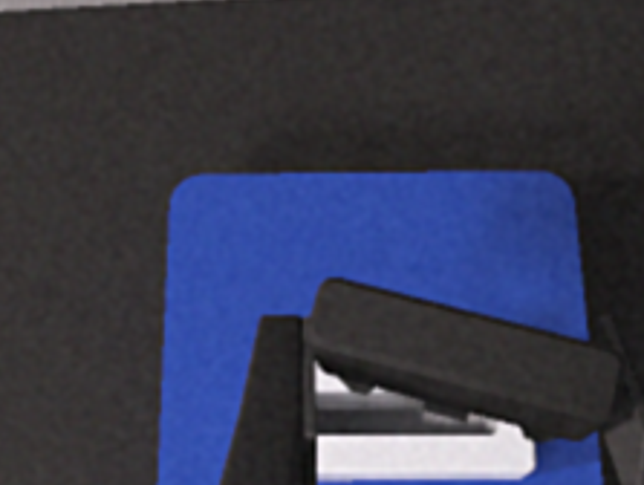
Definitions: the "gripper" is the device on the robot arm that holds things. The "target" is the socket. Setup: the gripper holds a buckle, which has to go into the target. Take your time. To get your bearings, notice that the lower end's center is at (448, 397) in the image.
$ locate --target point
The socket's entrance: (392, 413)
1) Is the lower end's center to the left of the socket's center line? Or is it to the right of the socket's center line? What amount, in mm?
7.6 mm right

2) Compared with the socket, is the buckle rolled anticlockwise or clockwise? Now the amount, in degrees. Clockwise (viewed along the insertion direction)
15.7° clockwise

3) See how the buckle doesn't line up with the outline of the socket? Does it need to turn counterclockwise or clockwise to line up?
counterclockwise

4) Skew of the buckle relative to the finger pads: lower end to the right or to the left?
Right

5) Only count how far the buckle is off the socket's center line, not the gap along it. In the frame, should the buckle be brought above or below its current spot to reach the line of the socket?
Above

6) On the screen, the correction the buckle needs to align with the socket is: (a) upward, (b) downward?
(a) upward

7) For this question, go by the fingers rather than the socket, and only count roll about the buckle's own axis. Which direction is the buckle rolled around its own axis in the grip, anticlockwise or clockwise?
Clockwise

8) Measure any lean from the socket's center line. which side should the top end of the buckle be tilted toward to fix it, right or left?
right

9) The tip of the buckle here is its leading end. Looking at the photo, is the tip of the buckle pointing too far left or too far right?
It's pointing too far right.
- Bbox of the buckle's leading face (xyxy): [346, 352, 551, 444]
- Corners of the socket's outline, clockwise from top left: (287, 390), (496, 389), (499, 435), (287, 436)
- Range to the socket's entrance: 21.6 cm
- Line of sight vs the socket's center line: 9.0°

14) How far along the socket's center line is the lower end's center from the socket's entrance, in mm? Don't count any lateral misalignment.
Unclear when looking along the axis: about 14 to 37 mm. A look from the side would settle it.
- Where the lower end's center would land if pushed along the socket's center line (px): (437, 418)
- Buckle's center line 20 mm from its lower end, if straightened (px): (461, 373)
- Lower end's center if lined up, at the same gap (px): (399, 392)
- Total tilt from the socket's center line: 2.9°
